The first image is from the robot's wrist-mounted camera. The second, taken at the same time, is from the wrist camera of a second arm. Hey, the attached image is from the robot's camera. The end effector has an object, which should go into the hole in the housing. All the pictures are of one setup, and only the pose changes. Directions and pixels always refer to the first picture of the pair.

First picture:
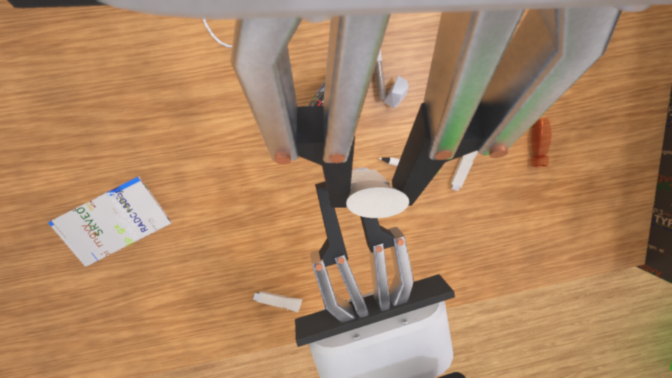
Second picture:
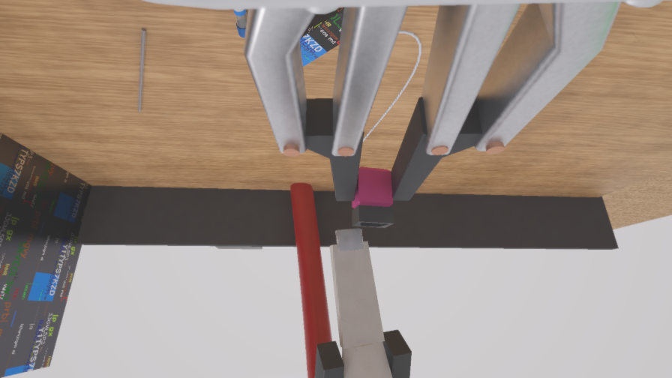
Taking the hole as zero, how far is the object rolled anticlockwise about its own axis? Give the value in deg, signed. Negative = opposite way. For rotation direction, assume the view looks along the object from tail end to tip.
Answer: 0
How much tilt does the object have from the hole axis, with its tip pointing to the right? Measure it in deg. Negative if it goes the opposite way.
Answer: 8
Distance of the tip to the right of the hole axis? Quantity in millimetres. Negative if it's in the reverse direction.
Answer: 9.2
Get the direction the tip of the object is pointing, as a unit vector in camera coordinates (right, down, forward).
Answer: [0.00, -0.21, 0.98]
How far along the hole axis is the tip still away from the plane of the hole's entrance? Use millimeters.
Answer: 1.6 mm

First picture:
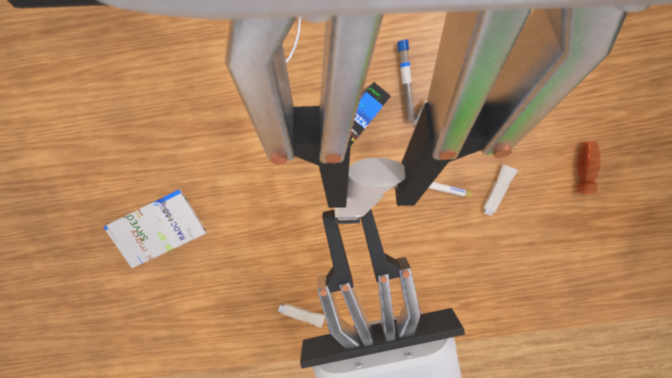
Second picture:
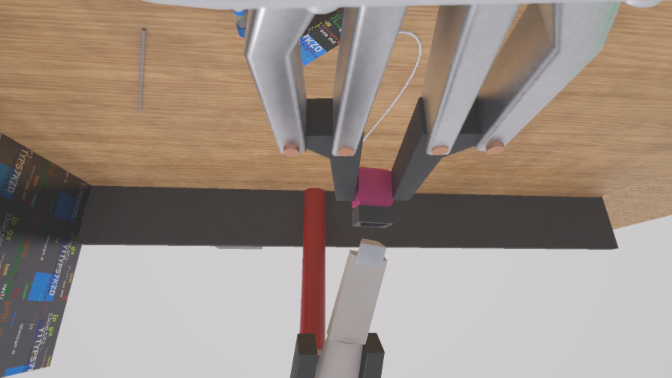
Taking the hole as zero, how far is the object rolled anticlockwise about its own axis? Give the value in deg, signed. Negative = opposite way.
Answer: 1
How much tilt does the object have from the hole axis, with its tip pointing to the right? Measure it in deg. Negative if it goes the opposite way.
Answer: -12
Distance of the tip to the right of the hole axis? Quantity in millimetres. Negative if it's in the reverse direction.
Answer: 0.0
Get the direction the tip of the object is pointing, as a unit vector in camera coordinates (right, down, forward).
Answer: [-0.12, 0.30, 0.95]
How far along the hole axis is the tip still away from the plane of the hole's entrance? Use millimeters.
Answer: 7.0 mm

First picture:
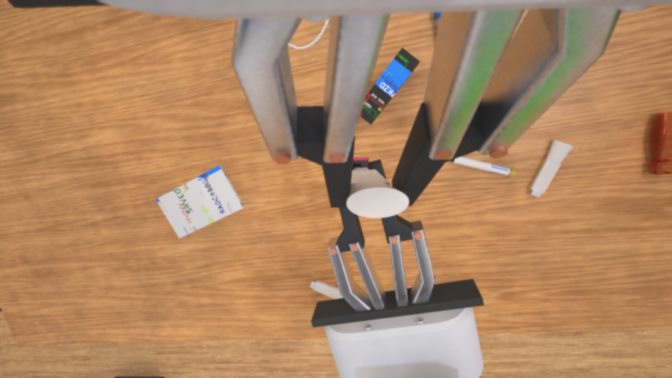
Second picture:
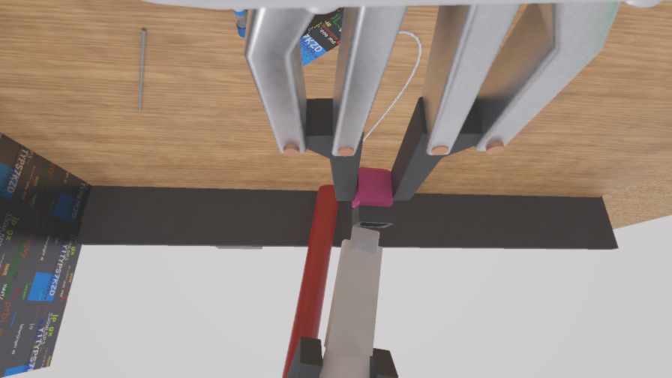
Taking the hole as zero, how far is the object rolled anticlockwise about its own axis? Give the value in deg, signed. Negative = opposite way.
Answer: 0
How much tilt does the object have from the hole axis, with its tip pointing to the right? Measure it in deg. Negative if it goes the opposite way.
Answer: -9
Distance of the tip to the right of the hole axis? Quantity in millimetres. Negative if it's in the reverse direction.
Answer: 4.2
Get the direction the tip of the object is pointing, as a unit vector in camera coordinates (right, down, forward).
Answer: [0.00, -0.21, 0.98]
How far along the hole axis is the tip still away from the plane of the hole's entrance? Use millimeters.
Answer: 2.7 mm

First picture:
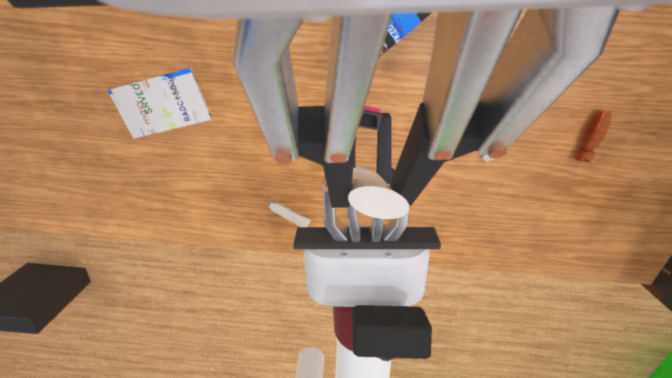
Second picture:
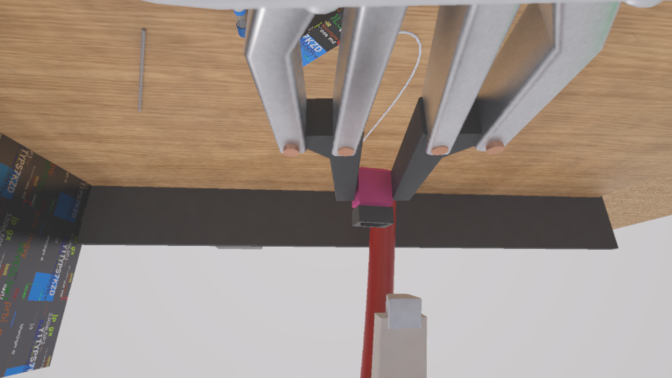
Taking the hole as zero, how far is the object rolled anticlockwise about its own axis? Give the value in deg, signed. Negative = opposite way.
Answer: -2
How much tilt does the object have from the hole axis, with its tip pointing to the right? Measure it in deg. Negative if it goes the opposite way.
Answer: -5
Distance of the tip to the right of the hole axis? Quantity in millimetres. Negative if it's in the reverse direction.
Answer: -10.6
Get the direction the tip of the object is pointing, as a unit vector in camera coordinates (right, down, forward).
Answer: [0.00, -0.21, 0.98]
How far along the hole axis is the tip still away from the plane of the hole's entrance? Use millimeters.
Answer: 27.5 mm

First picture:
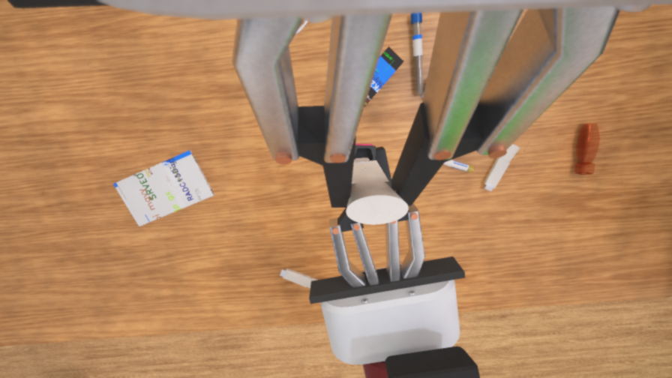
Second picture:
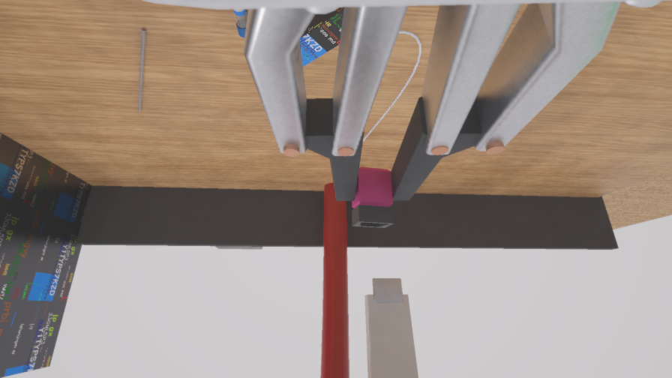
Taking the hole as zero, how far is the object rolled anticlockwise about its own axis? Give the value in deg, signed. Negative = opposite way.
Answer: 6
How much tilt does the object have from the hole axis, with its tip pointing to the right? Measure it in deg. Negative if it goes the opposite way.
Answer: 0
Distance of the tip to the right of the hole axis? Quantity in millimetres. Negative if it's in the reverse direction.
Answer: -3.3
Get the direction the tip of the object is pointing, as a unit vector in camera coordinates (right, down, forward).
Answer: [0.01, -0.33, 0.95]
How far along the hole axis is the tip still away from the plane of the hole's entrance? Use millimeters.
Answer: 21.9 mm
